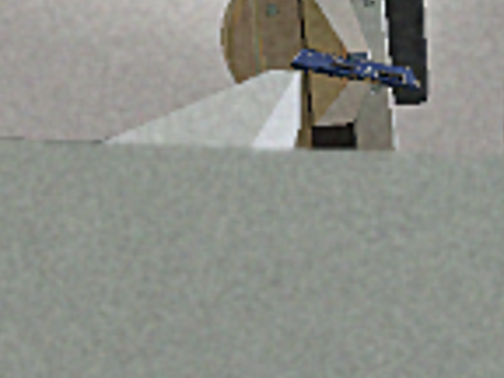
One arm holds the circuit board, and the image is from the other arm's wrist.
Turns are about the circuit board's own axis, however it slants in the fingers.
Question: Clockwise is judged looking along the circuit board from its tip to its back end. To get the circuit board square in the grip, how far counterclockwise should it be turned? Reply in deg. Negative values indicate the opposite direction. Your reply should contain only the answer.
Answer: 16
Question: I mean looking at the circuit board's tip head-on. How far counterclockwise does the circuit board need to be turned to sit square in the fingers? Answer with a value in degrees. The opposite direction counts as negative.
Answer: 16
